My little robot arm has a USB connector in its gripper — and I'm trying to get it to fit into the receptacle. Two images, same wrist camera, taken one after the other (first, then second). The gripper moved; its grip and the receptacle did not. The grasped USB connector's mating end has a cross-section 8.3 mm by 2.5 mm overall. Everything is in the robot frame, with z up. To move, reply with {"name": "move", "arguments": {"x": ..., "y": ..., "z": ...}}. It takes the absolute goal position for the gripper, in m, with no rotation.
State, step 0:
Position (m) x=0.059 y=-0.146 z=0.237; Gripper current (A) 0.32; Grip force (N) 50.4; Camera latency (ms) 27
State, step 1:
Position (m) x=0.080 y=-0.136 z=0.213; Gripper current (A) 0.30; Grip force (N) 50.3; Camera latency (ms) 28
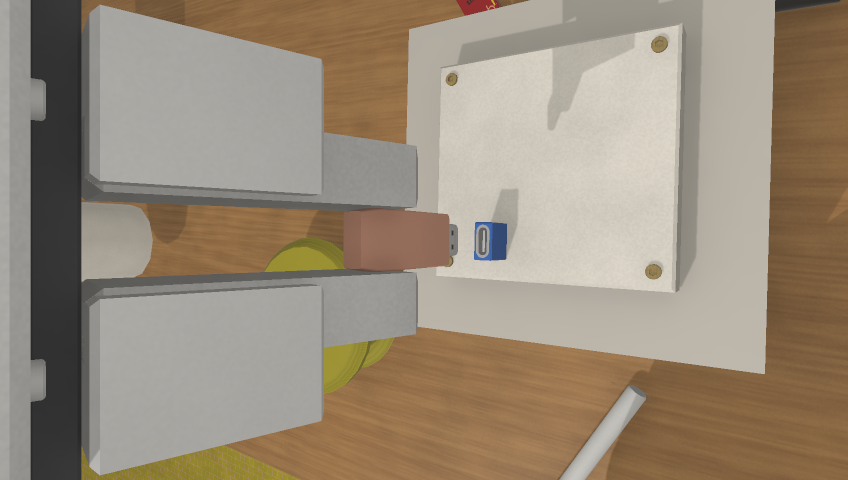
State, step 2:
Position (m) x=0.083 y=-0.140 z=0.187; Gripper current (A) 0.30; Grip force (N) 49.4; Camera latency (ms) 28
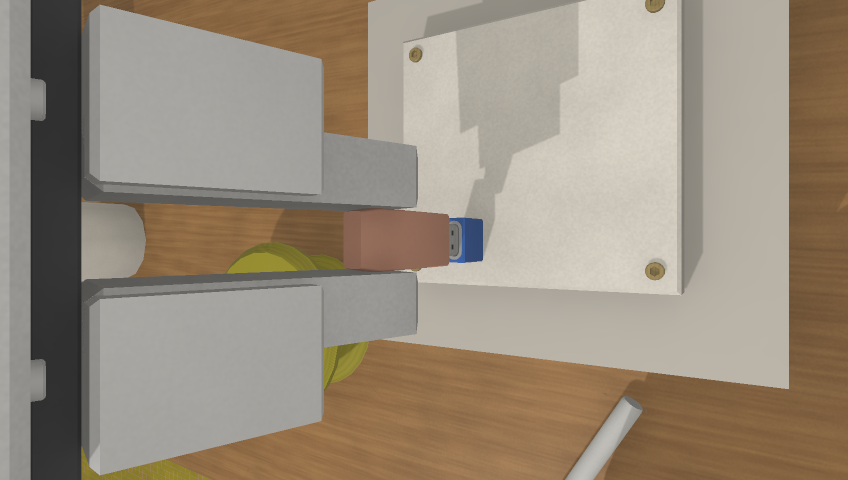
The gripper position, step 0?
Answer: x=0.059 y=-0.146 z=0.237
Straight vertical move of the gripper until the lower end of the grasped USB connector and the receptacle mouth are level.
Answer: {"name": "move", "arguments": {"x": 0.083, "y": -0.140, "z": 0.187}}
